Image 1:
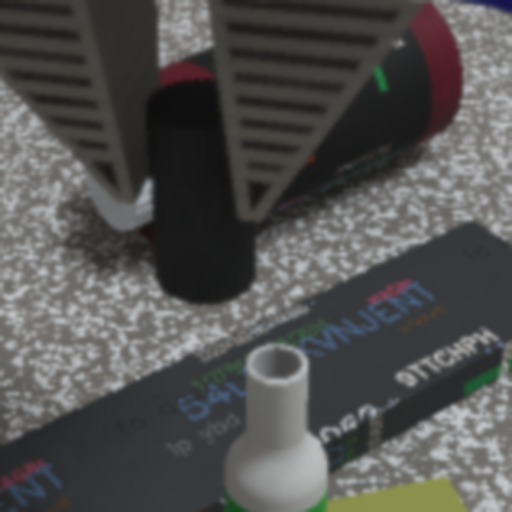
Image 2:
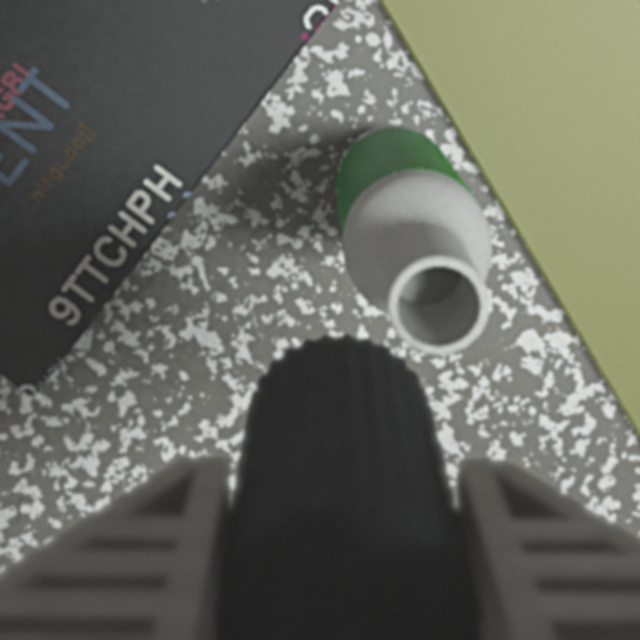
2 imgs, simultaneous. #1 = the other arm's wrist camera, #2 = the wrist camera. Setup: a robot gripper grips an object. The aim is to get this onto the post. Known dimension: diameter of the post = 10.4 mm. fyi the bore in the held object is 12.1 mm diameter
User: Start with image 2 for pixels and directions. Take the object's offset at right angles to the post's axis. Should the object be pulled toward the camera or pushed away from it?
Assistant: pulled

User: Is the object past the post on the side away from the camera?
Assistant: Yes

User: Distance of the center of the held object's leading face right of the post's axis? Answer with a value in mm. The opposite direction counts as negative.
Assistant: -11

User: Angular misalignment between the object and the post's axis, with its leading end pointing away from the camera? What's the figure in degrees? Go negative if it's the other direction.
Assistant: 0.5

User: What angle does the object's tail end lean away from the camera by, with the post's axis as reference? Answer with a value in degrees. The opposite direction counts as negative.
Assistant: -0.5
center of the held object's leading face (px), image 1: (206, 275)
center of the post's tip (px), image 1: (277, 363)
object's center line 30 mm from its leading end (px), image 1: (200, 106)
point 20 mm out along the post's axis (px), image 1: (277, 266)
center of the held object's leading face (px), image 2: (339, 423)
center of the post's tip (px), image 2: (438, 306)
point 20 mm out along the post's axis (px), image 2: (464, 377)
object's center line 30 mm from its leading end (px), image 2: (347, 627)
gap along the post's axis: 19 mm
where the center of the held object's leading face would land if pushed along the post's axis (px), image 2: (335, 347)
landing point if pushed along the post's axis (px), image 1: (209, 369)

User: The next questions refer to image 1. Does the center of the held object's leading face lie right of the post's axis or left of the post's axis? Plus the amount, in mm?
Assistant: left, 11 mm

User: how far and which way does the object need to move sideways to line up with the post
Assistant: 11 mm right
